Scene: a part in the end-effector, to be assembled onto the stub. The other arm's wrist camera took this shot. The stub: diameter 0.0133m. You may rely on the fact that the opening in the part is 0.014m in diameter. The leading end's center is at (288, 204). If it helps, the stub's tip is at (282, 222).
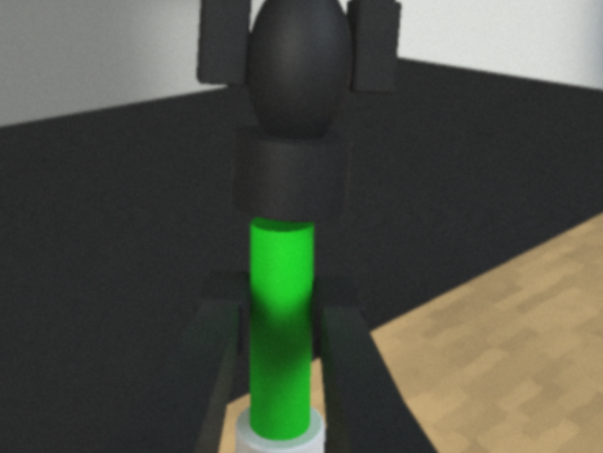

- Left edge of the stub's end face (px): (251, 222)
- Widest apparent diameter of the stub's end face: 62 px
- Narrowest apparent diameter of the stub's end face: 18 px
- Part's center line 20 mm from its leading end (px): (295, 112)
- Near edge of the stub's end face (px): (282, 232)
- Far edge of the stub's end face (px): (282, 213)
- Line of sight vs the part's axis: 74 degrees
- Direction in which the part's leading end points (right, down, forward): [-0.07, 0.99, 0.10]
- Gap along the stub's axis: 3.6 mm
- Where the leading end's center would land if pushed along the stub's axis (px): (288, 220)
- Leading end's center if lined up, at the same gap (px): (282, 206)

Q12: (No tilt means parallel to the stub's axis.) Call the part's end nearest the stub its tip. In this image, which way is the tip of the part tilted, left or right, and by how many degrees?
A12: Left, 3 degrees
